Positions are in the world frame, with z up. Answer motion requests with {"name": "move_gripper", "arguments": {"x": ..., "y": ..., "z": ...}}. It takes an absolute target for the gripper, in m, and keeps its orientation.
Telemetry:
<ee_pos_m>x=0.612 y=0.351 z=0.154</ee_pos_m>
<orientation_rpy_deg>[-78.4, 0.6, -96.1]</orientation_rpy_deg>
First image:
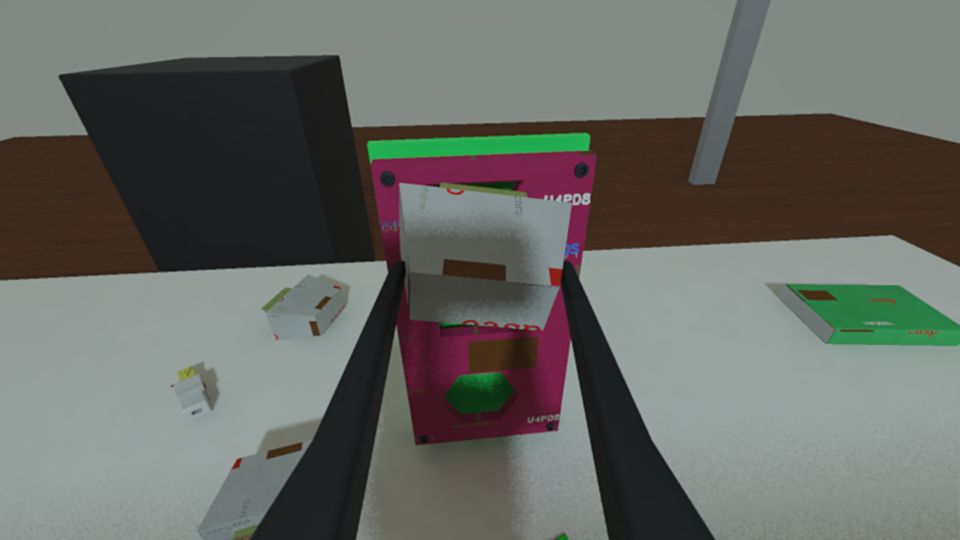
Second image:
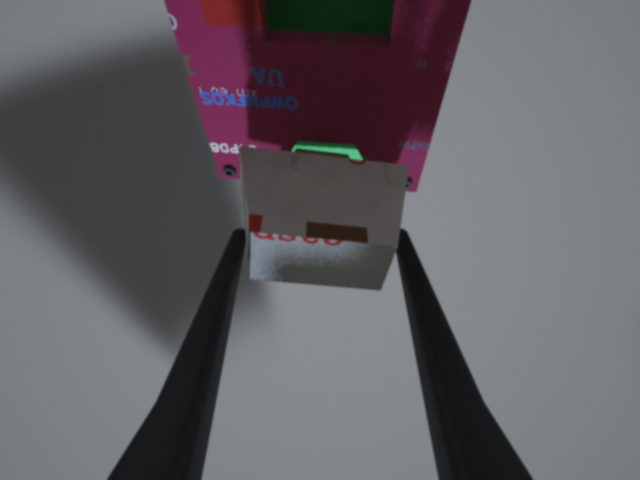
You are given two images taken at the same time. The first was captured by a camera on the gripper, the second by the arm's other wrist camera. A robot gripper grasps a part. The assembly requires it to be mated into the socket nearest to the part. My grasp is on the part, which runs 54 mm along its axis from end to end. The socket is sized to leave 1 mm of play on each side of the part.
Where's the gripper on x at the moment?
0.612
